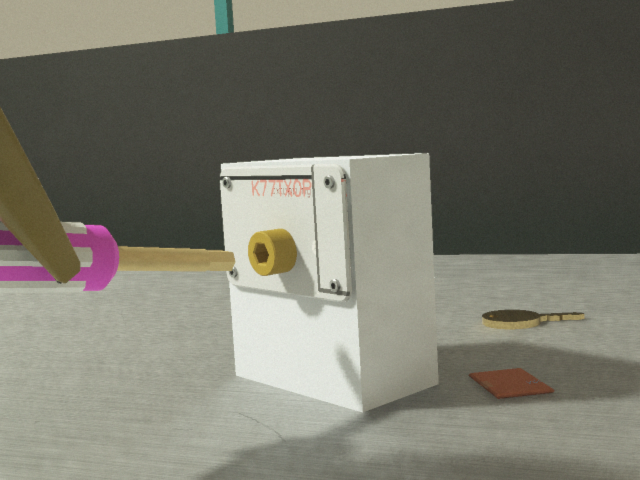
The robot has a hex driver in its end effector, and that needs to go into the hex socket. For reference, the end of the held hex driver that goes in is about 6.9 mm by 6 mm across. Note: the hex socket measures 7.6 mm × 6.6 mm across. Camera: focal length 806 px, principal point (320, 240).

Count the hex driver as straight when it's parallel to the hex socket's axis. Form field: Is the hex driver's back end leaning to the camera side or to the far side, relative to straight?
The back end leans 2° to the camera side.
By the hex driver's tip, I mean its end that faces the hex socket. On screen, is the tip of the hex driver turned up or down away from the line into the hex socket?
down
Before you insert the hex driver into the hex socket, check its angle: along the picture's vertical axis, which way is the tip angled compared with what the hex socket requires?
Down
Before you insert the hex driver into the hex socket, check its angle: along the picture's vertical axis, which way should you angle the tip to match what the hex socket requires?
Up
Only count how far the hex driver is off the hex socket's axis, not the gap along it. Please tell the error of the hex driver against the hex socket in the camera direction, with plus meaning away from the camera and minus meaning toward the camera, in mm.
-1 mm
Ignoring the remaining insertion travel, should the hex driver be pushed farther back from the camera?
Yes.
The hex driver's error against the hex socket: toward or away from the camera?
Toward
